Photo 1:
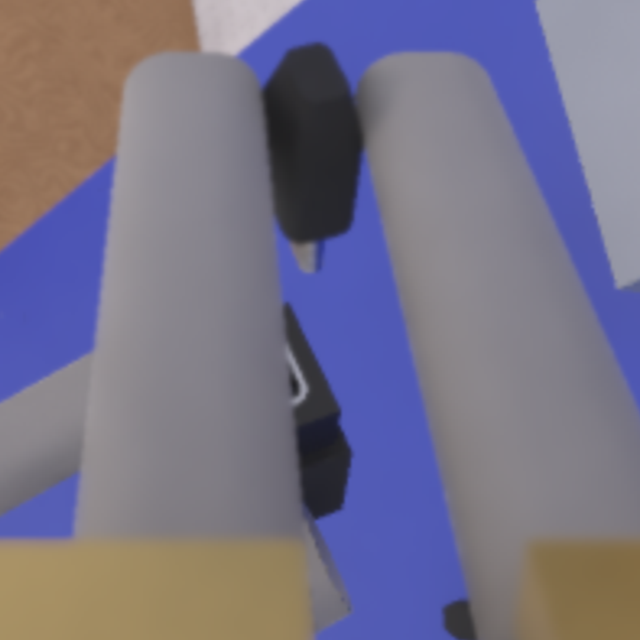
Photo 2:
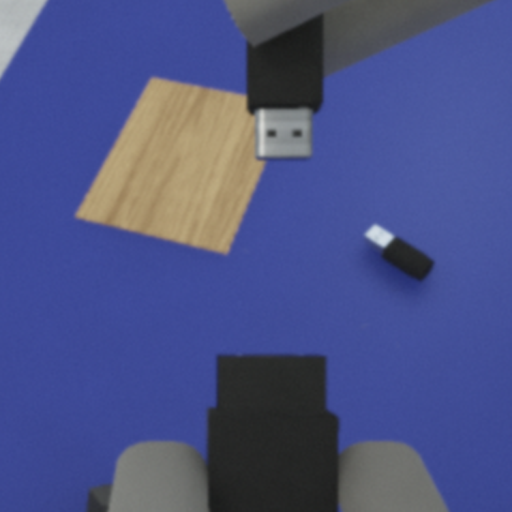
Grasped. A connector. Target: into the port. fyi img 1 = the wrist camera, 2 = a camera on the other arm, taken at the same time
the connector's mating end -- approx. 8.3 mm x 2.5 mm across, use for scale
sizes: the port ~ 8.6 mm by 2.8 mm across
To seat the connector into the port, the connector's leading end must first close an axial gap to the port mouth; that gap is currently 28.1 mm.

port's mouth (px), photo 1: (279, 366)
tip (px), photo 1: (300, 240)
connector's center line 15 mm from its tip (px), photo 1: (309, 147)
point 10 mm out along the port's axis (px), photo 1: (283, 320)
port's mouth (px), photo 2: (269, 355)
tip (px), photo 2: (283, 159)
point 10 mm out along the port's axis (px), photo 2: (269, 285)
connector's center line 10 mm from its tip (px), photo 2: (284, 88)
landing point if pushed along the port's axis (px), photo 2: (283, 355)
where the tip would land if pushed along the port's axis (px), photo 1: (286, 381)

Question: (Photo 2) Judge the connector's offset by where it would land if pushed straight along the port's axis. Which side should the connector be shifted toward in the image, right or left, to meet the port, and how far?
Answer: Left, 1.9 mm

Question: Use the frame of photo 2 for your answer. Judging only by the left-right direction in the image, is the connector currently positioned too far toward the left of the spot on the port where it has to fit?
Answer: No

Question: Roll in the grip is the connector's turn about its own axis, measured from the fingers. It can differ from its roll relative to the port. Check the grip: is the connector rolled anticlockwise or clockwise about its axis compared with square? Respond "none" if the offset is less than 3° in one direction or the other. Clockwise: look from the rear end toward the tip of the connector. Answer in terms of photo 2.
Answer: anticlockwise

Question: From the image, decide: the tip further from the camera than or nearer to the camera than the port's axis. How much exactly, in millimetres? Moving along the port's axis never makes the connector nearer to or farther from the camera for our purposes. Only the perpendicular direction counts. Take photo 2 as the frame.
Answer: 0.2 mm further

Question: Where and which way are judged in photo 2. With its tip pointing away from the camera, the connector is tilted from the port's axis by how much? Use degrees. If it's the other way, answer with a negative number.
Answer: 0.0
